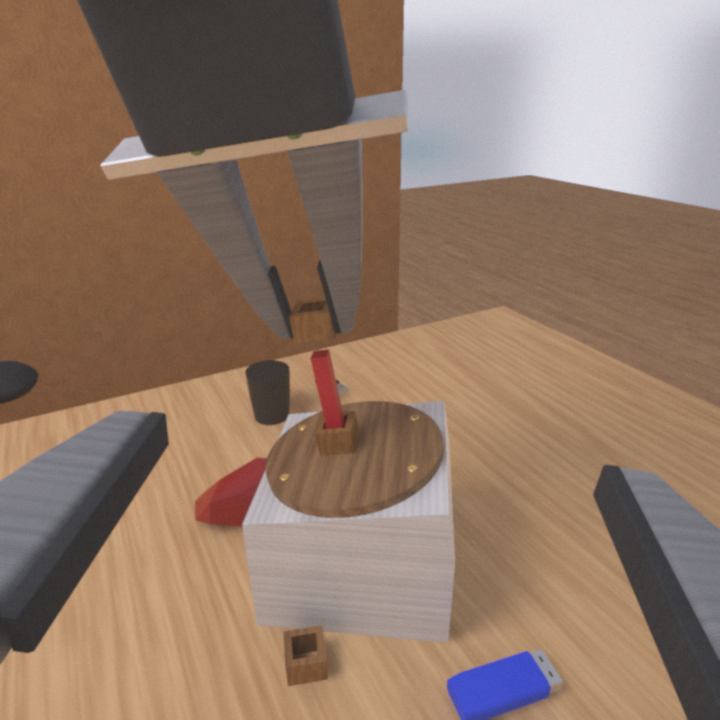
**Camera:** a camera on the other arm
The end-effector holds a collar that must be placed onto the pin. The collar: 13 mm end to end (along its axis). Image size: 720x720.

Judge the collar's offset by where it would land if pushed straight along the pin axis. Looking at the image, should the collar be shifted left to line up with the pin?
Yes
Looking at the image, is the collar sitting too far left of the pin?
No
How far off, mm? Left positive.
-1.4 mm
